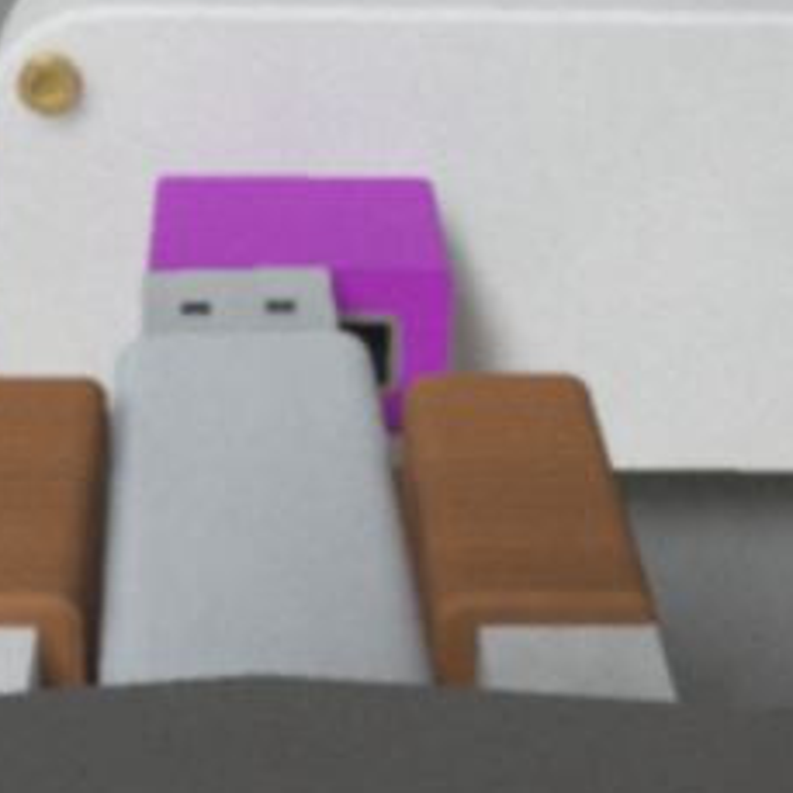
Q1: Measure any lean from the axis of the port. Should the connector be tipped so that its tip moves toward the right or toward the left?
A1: Its tip should move toward the right.
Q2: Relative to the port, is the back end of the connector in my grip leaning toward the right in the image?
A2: Yes
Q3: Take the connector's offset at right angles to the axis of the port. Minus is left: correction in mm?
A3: 4.1 mm
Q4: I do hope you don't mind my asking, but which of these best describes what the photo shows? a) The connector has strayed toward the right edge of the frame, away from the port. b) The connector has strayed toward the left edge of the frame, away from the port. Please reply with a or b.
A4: b
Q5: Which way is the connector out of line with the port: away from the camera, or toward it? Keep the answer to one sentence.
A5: It is out of line toward the camera.
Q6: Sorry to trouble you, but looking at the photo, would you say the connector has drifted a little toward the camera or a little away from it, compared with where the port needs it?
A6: toward
